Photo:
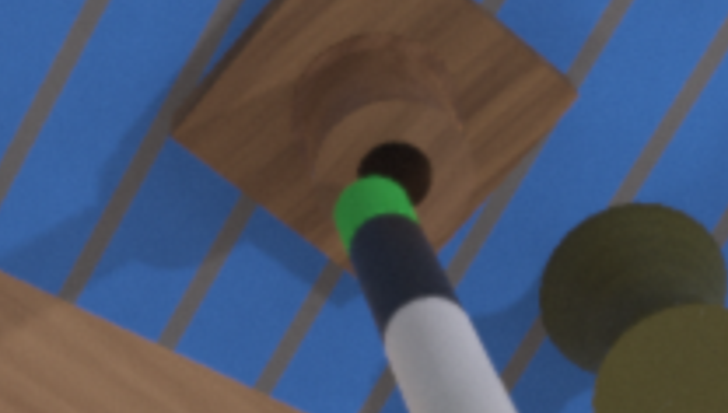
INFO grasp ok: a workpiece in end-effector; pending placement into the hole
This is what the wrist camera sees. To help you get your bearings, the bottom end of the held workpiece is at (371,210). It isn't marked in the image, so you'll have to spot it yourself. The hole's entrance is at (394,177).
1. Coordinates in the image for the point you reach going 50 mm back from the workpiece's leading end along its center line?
(440,365)
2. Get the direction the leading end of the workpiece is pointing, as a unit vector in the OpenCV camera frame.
[-0.17, -0.35, 0.92]
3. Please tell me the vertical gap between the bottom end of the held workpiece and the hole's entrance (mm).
6.4 mm
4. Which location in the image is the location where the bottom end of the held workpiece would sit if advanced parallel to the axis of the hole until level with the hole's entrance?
(367,194)
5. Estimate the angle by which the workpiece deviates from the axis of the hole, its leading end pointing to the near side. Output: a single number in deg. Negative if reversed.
1
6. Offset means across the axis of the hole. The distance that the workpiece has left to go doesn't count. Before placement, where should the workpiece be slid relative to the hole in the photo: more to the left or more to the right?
It should be slid more to the right.
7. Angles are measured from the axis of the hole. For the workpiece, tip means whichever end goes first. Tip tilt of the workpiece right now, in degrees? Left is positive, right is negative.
+4°
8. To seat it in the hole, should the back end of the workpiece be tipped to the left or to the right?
left
